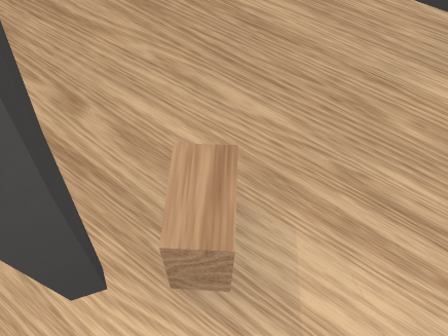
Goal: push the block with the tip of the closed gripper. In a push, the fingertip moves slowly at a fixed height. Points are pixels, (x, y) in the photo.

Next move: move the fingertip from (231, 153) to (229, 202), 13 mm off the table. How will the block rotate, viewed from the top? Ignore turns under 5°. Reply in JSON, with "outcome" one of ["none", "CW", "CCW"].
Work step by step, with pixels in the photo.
In the photo, it goes mostly down.
The center of mass is at (202, 219). Projected to the push's height, it's at (203, 230).
The push's line passes right of the center of mass.
Pushing down, right of the center of mass, turns it clockwise.
Answer: {"outcome": "CW"}
